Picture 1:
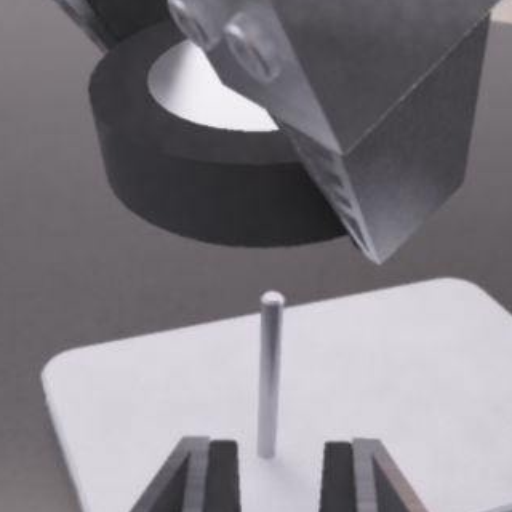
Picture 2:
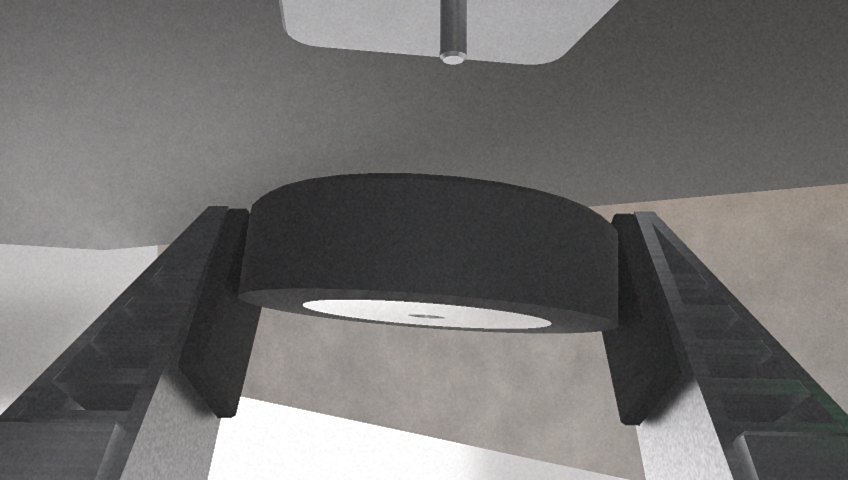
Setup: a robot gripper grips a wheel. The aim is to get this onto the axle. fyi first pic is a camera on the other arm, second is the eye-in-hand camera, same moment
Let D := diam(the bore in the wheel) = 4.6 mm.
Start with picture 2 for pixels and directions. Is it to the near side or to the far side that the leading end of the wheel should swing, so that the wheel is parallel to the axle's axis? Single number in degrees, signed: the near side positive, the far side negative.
7
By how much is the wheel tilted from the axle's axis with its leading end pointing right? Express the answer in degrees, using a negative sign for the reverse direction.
4
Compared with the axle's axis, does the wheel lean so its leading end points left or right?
right
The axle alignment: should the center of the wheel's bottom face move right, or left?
right
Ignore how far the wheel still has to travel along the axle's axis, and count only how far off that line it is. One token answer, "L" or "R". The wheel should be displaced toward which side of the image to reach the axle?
R
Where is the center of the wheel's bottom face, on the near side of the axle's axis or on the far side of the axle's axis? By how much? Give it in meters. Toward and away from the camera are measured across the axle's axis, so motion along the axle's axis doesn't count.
near side, 0.0030 m
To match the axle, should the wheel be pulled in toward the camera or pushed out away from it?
Pushed out
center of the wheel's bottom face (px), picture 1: (271, 154)
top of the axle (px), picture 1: (272, 296)
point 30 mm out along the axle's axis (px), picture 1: (281, 96)
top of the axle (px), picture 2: (453, 60)
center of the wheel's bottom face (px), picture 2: (432, 231)
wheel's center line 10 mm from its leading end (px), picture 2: (427, 310)
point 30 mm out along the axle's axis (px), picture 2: (452, 280)
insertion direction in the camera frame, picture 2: [0.01, -1.00, 0.09]
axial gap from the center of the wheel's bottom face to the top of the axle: 0.0238 m
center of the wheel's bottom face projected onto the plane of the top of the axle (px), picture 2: (434, 50)
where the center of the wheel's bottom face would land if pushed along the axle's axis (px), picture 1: (266, 309)
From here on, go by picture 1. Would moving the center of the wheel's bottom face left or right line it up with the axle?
right
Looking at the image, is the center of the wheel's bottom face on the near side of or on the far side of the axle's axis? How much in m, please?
near side, 0.0038 m
